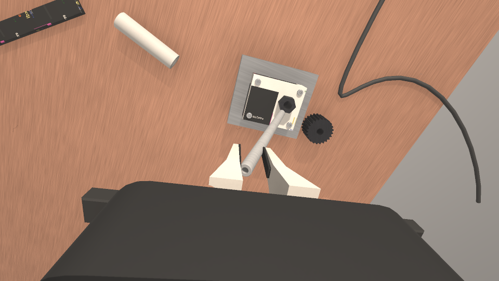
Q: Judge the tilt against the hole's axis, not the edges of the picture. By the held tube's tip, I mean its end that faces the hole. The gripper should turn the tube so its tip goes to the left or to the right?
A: So the tip goes to the left.
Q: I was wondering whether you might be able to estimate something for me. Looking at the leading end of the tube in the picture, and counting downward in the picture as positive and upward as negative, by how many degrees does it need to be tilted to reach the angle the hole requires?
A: -3°
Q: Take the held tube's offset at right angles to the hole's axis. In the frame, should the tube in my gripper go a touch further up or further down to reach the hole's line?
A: up
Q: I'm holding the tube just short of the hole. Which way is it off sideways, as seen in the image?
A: Left.
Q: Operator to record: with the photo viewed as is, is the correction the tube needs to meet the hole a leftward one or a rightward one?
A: Rightward
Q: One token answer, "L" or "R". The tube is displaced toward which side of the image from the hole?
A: L
